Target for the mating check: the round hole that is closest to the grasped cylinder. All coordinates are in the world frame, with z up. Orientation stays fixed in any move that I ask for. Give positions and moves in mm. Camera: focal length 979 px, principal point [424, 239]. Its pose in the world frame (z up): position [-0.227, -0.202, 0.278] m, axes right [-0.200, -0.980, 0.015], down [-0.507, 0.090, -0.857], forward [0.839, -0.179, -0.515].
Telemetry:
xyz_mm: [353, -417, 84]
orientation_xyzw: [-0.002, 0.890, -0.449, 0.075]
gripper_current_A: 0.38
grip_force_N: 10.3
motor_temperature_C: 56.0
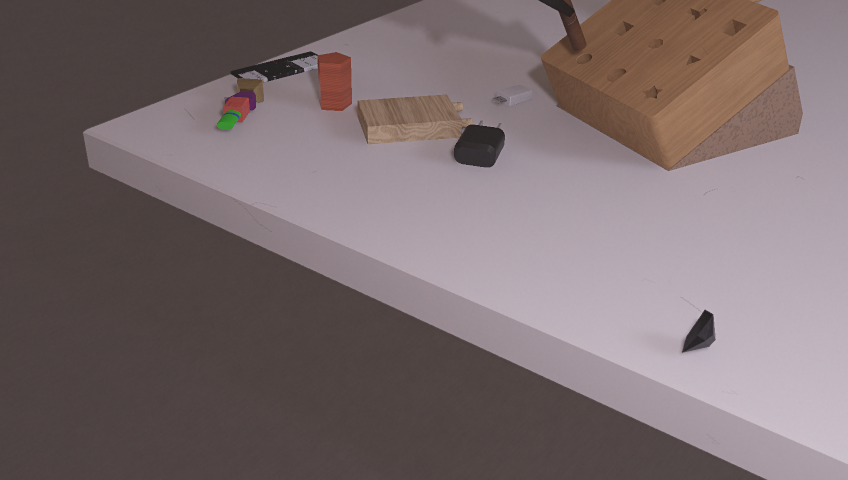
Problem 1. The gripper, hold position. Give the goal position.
[353, -417, 84]
